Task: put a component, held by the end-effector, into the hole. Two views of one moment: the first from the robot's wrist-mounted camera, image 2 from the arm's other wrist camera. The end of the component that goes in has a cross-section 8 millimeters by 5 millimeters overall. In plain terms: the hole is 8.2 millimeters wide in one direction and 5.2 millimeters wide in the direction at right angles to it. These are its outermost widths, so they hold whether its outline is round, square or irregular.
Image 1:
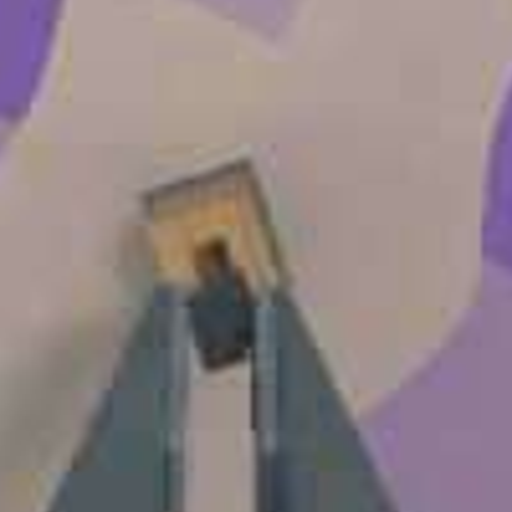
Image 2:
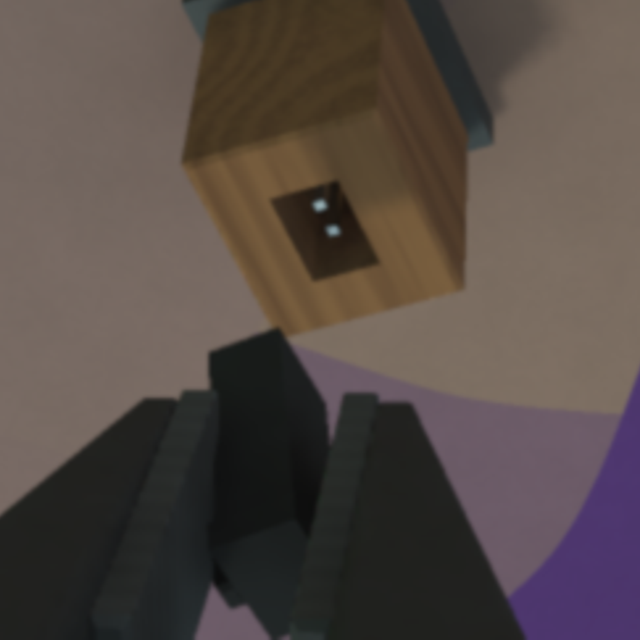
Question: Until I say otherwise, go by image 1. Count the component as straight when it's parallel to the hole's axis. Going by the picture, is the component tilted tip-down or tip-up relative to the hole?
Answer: tip-down

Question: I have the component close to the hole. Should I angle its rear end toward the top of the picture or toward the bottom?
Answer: Bottom

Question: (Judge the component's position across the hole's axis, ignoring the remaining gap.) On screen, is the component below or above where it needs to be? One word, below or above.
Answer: below

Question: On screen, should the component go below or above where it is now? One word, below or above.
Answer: above

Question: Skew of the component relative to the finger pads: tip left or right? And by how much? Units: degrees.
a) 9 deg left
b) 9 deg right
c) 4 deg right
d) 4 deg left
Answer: b

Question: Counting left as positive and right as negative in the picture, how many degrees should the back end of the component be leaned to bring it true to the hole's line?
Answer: -8°

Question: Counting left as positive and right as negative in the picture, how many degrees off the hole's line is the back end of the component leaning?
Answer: 8°

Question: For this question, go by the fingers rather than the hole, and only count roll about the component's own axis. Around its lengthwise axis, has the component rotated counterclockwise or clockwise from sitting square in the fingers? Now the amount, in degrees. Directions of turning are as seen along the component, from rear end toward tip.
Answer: Counterclockwise, 20 deg

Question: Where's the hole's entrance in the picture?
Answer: (214, 269)

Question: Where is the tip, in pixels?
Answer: (234, 300)

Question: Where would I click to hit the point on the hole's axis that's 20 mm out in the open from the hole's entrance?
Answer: (212, 305)

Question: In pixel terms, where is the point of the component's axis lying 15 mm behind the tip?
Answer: (216, 327)

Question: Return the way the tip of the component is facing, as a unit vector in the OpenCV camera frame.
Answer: [0.18, -0.19, 0.97]

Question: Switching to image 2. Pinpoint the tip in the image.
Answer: (267, 374)

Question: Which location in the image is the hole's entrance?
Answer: (325, 231)

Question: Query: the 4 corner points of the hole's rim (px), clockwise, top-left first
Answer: (268, 199), (337, 179), (380, 263), (312, 282)

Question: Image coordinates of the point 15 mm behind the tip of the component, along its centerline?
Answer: (281, 555)

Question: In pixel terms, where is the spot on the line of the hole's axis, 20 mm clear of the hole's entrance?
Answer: (304, 437)

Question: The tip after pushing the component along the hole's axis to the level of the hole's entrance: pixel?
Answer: (285, 225)

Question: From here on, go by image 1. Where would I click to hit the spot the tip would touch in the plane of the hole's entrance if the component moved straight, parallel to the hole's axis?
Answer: (234, 274)

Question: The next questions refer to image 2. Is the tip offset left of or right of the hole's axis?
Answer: Left

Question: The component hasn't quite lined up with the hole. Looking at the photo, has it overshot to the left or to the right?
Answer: It has overshot to the left.
